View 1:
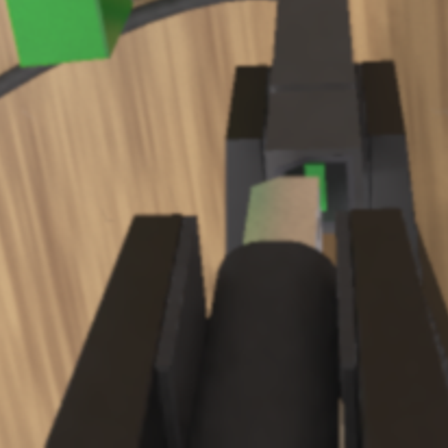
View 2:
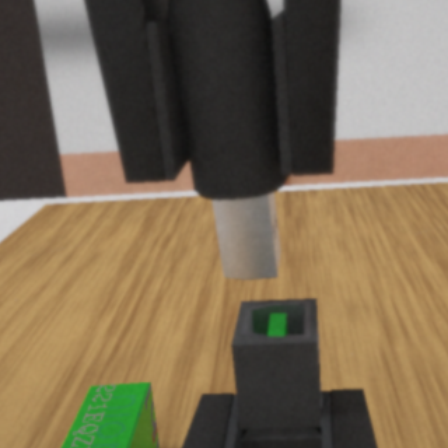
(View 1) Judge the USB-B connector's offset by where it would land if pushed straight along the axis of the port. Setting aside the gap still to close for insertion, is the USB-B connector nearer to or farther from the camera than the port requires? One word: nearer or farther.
nearer
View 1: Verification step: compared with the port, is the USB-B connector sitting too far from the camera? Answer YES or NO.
NO
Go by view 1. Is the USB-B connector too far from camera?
No
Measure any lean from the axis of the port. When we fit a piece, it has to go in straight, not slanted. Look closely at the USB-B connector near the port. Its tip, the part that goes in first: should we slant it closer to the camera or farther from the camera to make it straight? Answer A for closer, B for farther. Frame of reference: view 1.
B
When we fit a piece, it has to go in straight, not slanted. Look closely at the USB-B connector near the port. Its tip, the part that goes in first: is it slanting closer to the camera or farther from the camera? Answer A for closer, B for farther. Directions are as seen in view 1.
A
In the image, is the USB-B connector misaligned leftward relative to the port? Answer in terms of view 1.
Yes
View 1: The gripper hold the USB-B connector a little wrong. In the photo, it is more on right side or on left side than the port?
Left side
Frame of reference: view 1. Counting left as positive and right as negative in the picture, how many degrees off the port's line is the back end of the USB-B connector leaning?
2°
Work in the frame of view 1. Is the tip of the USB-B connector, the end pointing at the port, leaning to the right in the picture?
Yes
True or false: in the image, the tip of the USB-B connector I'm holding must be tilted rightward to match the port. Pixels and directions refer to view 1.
False
